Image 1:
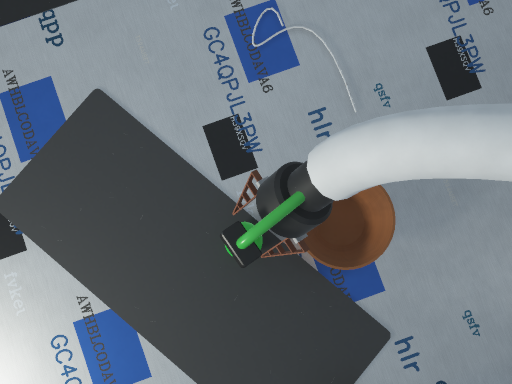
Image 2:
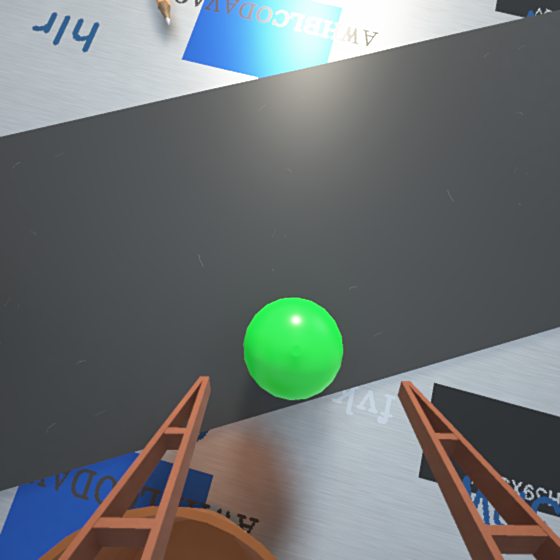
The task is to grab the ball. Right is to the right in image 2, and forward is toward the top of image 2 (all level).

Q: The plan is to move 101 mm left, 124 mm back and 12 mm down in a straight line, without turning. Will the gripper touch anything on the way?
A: No
